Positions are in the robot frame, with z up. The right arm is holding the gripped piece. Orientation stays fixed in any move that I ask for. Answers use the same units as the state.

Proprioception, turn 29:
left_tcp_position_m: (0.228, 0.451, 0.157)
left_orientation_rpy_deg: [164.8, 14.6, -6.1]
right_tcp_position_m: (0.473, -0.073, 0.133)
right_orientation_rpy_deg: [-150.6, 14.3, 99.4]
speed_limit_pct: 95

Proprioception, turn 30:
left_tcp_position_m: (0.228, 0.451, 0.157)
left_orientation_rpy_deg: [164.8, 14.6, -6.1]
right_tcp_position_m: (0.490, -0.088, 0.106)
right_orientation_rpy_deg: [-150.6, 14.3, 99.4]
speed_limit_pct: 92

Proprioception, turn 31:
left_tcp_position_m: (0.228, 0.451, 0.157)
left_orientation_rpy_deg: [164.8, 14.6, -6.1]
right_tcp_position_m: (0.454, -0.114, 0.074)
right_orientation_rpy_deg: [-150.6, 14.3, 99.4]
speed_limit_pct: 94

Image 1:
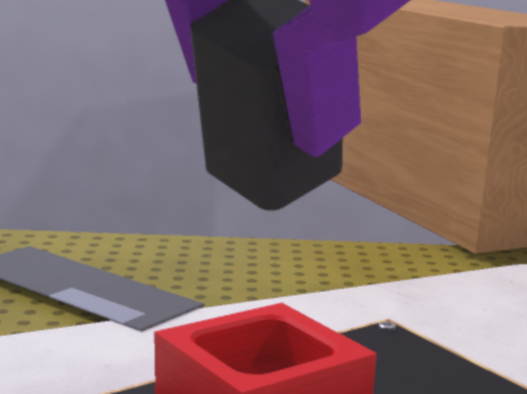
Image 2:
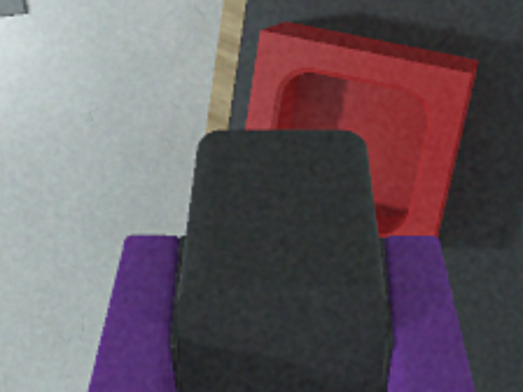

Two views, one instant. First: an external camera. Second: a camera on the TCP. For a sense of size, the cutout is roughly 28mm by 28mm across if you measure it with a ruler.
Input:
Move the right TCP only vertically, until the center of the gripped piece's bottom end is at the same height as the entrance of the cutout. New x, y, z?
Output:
(0.454, -0.114, 0.031)

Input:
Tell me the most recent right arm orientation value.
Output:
[-150.6, 14.3, 99.4]

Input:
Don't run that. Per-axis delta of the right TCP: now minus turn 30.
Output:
(-0.036, -0.026, -0.032)

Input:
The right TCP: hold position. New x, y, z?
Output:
(0.454, -0.114, 0.074)
